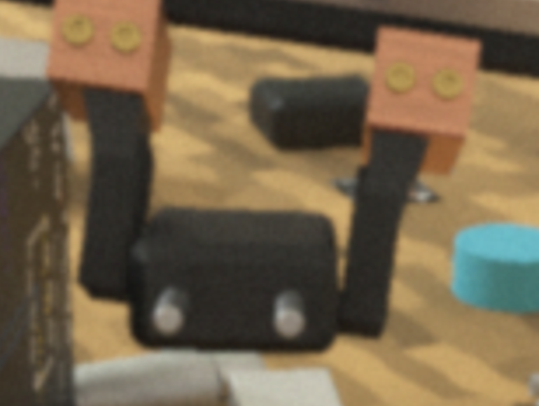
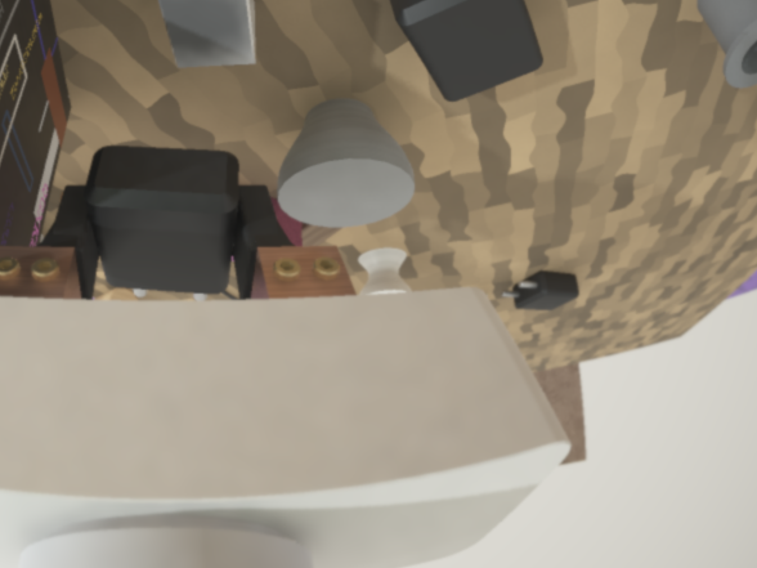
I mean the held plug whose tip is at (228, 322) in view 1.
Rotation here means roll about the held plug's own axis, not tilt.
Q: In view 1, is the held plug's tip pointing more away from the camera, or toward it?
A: toward

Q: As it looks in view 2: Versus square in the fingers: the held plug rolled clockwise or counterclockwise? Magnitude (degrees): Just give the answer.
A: 6° clockwise

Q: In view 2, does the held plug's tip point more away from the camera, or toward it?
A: away
